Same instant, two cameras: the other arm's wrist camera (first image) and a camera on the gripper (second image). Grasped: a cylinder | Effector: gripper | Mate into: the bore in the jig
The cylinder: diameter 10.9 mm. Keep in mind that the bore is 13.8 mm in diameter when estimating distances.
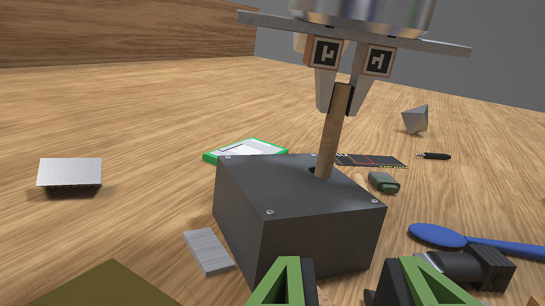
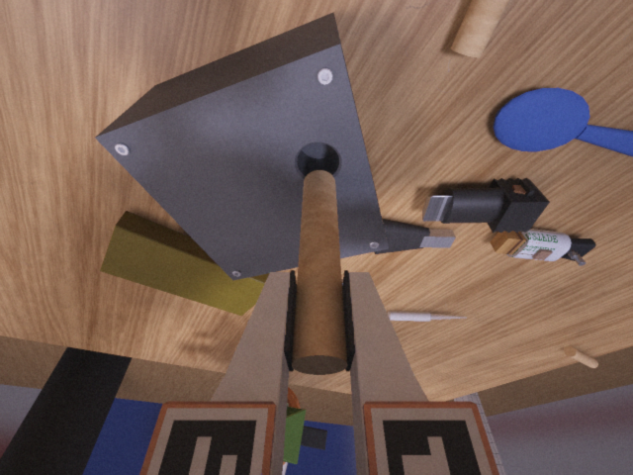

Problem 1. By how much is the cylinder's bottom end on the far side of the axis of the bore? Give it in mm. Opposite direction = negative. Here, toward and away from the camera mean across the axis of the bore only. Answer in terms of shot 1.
-7
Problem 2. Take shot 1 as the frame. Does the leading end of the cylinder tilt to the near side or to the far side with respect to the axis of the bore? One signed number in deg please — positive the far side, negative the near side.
0
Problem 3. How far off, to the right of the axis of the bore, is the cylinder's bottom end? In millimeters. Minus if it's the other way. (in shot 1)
3
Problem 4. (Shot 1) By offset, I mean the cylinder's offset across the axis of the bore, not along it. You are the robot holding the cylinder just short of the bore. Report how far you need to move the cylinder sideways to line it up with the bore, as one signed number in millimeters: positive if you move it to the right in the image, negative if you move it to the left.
-3 mm
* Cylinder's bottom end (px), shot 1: [322, 175]
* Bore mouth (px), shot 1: [319, 170]
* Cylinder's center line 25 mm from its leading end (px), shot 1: [330, 138]
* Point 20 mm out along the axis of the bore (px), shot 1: [324, 142]
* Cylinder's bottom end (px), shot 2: [319, 183]
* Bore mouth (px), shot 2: [318, 163]
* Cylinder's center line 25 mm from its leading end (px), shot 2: [319, 237]
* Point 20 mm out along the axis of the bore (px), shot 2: [317, 204]
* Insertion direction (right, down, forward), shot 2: [0.00, -0.71, 0.70]
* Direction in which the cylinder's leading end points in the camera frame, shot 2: [0.00, -0.71, 0.70]
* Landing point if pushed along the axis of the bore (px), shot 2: [319, 183]
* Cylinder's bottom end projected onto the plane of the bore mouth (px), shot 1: [322, 175]
